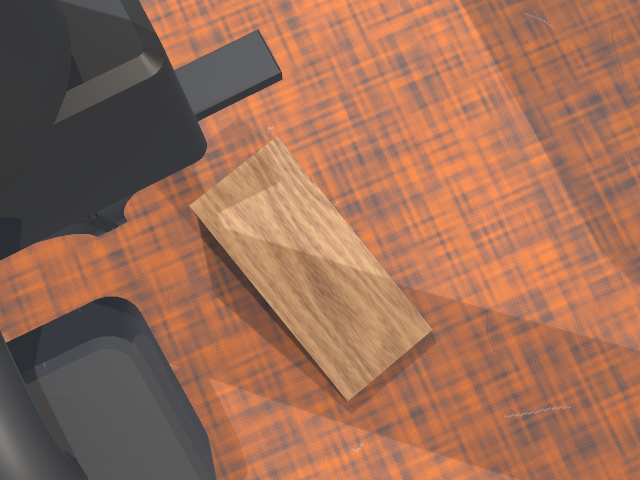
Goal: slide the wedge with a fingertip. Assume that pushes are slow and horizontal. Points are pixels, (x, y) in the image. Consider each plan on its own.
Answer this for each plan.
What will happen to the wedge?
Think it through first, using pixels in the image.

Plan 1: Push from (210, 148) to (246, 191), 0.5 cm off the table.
Center of mass: (293, 247)
The line of the push goes through the center of mass.
That leaves almost no lever to turn it.
Answer: It slides along with almost no turn.

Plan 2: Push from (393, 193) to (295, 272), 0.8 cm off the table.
Center of mass: (293, 247)
Looking along the push, its line passes 0.9 cm left of the center of mass.
Pushing on the left turns it clockwise.
Answer: It slides, and turns clockwise by about 30° (seen from above).

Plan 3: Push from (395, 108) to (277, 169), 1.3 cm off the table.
Center of mass: (293, 247)
Looking along the push, its line passes 3.0 cm right of the center of mass.
Pushing on the right turns it counterclockwise.
Answer: It slides, and turns counterclockwise by about 15° (seen from above).

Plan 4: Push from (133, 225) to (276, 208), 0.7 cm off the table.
Center of mass: (293, 247)
Looking along the push, its line passes 1.7 cm left of the center of mass.
Pushing on the left turns it clockwise.
Answer: It slides, and turns clockwise by about 30° (seen from above).

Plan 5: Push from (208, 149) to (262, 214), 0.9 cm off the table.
Center of mass: (293, 247)
Looking along the push, its line passes 0.1 cm right of the center of mass.
That leaves almost no lever to turn it.
Answer: It slides along with almost no turn.
